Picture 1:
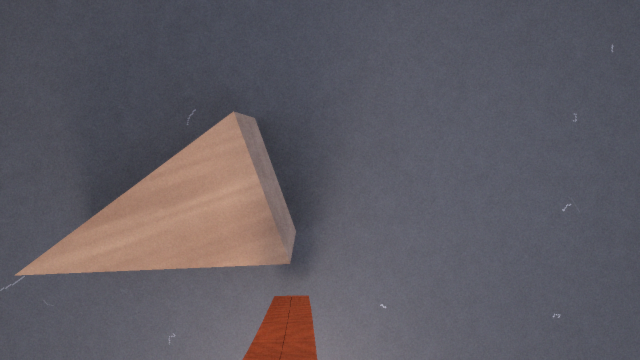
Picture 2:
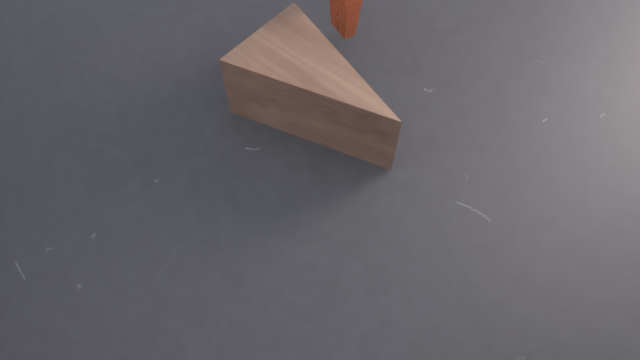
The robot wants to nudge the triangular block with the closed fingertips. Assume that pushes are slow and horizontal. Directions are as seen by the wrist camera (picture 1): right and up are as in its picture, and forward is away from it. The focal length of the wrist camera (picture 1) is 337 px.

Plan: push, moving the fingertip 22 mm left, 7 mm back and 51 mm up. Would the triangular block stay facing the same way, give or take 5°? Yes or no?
No
